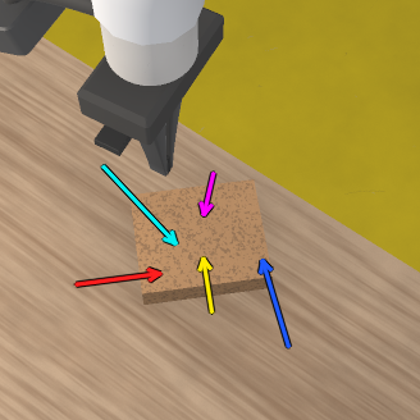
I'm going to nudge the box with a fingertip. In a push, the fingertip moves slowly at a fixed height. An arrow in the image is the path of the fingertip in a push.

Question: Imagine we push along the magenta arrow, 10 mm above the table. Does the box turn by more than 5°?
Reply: No.
